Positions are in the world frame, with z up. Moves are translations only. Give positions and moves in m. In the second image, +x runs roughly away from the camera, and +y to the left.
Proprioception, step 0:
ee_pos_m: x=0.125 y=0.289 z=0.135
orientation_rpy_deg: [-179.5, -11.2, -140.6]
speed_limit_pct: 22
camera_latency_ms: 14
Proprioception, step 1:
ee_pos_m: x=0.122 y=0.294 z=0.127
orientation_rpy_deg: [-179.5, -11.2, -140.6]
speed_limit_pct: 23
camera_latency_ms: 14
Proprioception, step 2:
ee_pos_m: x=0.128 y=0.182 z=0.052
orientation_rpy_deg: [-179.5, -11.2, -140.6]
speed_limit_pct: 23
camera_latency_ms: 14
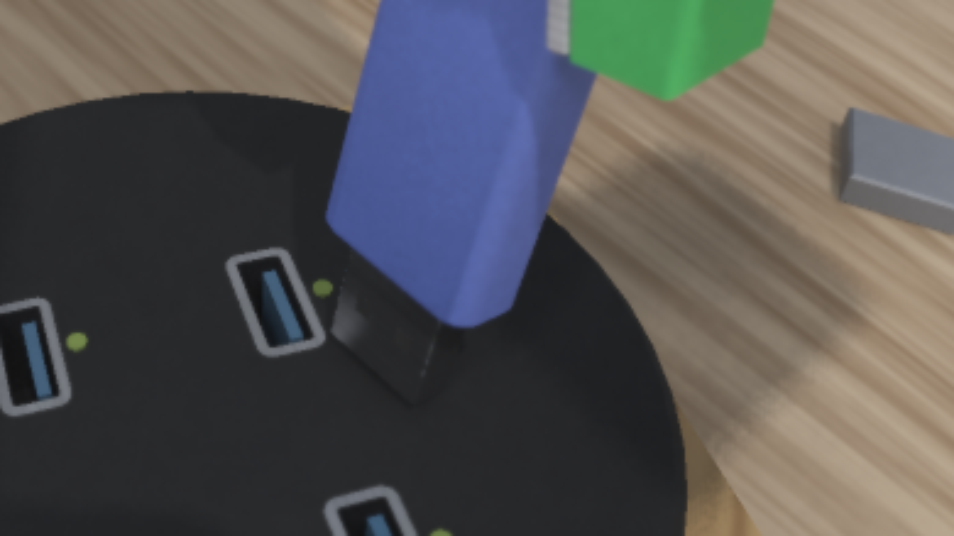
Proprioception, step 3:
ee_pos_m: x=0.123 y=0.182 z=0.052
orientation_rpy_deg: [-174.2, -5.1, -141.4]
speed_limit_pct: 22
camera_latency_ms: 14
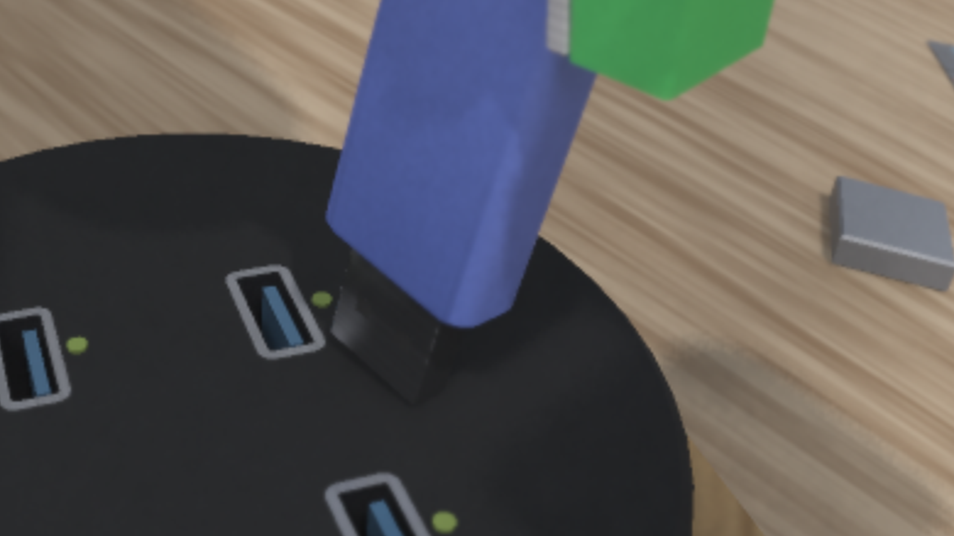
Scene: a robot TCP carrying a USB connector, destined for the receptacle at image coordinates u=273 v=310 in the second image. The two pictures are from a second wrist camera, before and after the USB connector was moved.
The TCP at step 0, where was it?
x=0.125 y=0.289 z=0.135
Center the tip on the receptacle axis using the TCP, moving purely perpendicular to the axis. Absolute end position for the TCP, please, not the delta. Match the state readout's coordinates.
x=0.132 y=0.193 z=0.052
